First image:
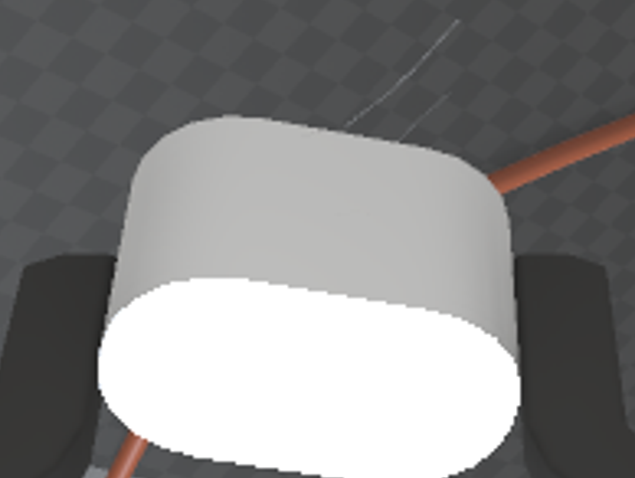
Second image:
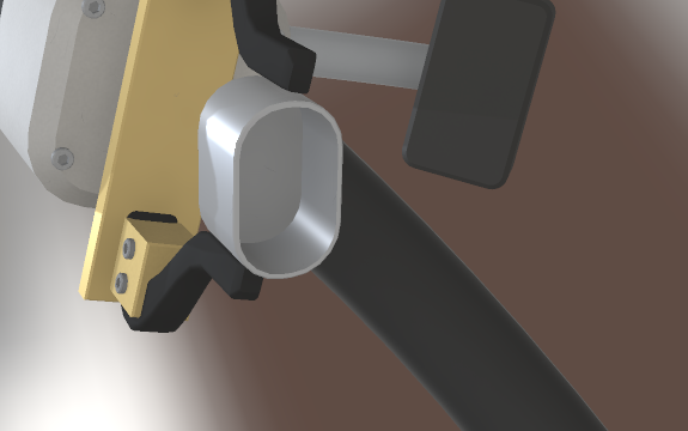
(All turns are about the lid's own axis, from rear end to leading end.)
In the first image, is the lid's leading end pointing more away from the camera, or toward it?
away

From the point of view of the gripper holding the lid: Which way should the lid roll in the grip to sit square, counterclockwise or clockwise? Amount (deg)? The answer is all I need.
counterclockwise, 13 degrees
